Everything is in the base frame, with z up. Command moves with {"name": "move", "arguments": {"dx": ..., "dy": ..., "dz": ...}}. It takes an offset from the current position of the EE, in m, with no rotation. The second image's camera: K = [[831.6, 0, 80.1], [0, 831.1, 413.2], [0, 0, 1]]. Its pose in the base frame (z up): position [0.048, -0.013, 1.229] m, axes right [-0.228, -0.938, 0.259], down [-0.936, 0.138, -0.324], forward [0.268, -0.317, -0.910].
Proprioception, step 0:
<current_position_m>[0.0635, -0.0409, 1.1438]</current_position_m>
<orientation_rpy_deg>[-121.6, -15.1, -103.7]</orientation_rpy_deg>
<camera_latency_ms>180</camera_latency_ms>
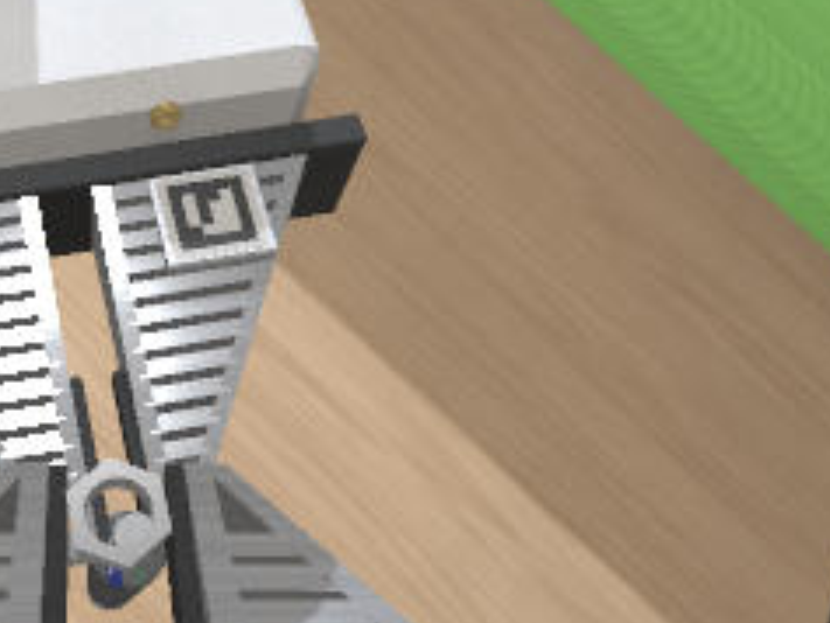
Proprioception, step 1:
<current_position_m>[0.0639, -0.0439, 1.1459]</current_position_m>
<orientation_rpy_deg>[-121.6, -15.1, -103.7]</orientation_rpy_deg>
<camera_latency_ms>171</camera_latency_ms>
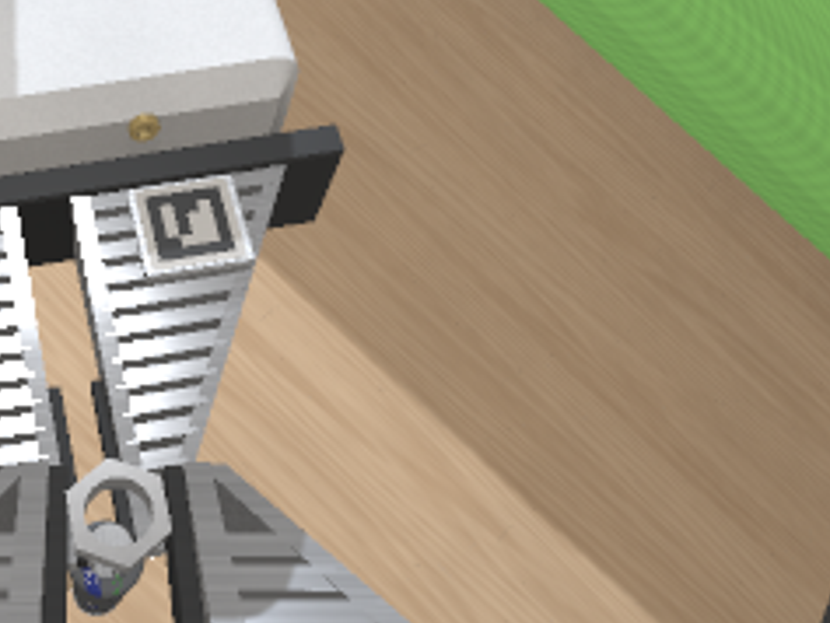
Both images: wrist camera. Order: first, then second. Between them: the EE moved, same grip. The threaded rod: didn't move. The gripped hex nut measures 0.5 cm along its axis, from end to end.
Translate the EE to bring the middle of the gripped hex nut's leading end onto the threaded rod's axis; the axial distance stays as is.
{"name": "move", "arguments": {"dx": 0.0000, "dy": 0.0000, "dz": 0.0000}}
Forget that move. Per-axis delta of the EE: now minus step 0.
[0.0004, -0.0030, 0.0021]
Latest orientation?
[-121.6, -15.1, -103.7]
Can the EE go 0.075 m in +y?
{"name": "move", "arguments": {"dx": 0.0000, "dy": 0.0750, "dz": 0.0000}}
